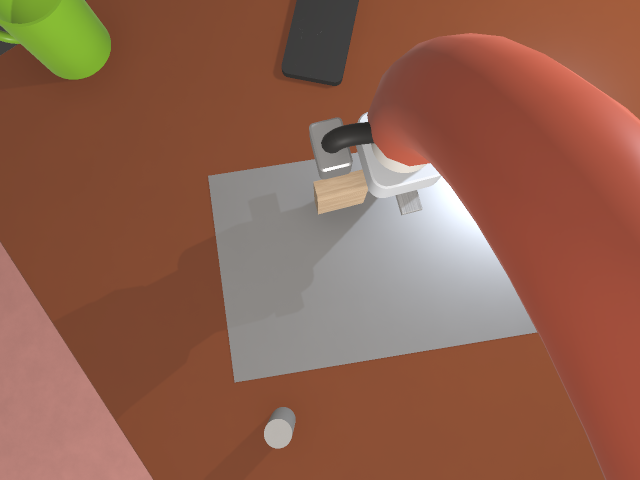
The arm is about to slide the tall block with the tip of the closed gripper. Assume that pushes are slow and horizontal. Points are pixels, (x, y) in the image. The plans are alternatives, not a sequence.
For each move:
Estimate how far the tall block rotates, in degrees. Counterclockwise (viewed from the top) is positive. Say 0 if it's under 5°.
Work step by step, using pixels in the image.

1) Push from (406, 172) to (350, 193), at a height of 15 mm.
Center of mass: (340, 193)
The line of the push goes through the center of mass.
That leaves almost no lever to turn it.
Answer: 0

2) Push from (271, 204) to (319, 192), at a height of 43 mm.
Center of mass: (340, 193)
Looking along the push, its line passes 3 mm left of the center of mass.
That leaves almost no lever to turn it.
Answer: 0
